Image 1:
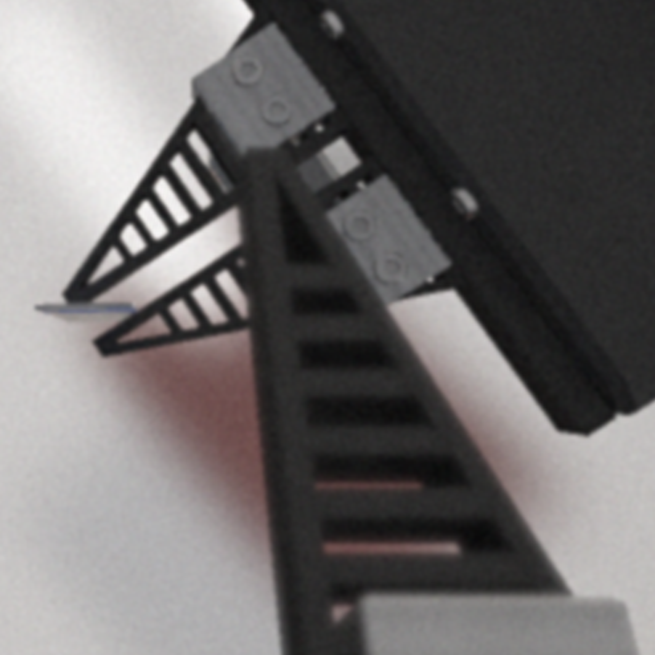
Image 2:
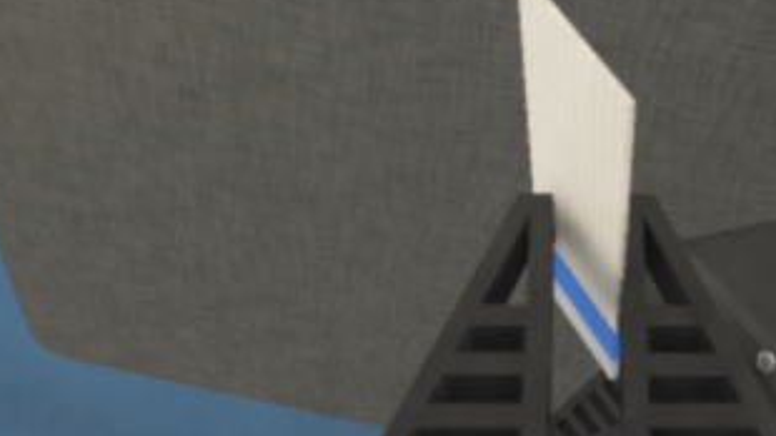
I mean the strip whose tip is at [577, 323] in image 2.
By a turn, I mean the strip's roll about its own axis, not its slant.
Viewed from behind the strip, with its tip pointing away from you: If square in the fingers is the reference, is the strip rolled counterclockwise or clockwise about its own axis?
counterclockwise
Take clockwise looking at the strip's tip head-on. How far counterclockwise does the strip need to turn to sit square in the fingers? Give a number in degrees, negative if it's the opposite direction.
32
